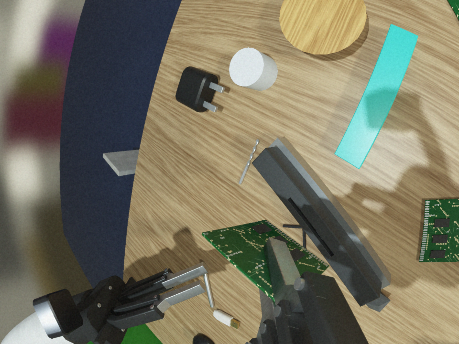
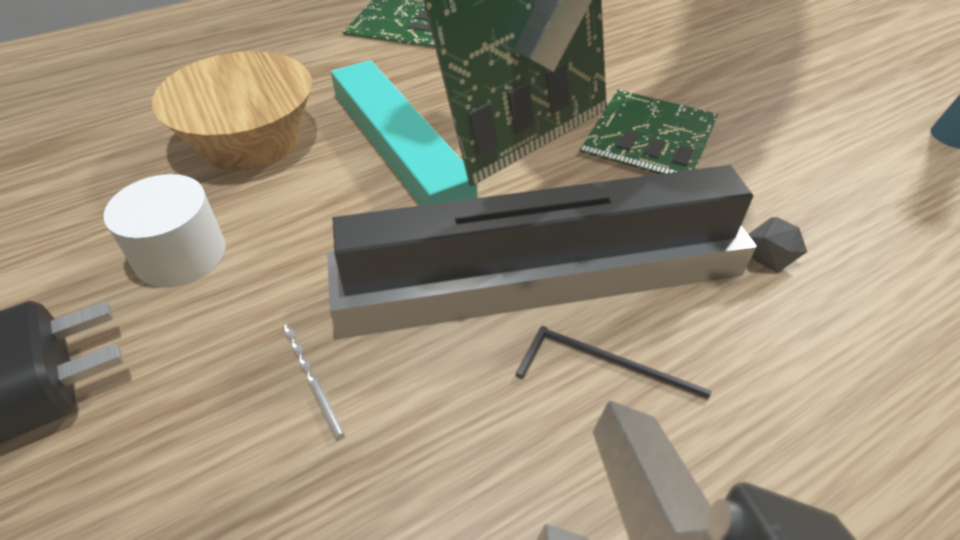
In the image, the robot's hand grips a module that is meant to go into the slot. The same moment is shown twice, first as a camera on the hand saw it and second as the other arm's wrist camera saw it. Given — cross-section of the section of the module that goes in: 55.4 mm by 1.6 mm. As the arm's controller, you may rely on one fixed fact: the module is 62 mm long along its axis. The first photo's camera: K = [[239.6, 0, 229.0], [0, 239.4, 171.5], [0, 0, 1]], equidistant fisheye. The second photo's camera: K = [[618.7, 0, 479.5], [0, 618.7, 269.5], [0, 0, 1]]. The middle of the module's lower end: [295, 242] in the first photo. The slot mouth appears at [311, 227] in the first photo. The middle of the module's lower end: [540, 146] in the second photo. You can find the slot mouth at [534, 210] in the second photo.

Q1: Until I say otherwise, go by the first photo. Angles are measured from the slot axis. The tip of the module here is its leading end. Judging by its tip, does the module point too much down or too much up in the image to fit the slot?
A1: down

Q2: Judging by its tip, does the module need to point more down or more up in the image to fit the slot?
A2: up

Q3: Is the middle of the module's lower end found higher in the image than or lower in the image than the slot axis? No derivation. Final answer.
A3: Lower

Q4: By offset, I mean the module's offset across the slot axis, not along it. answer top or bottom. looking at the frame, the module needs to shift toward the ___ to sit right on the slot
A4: top

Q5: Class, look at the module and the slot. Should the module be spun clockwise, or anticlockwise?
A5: clockwise

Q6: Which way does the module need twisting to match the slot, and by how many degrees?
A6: Clockwise, 23°

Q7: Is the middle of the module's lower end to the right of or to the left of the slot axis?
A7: Left
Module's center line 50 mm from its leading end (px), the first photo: [253, 262]
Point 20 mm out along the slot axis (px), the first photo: [302, 237]
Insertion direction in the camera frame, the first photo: [0.60, -0.14, 0.79]
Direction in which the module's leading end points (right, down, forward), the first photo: [0.64, 0.05, 0.76]
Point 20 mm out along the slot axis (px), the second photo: [538, 165]
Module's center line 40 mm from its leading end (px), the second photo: [523, 25]
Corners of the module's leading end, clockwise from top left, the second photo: [470, 184], [602, 109], [605, 111], [473, 186]
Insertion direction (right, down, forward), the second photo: [0.00, 0.68, 0.73]
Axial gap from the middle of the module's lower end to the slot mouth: 29 mm
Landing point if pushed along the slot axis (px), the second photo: [534, 213]
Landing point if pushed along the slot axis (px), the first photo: [309, 228]
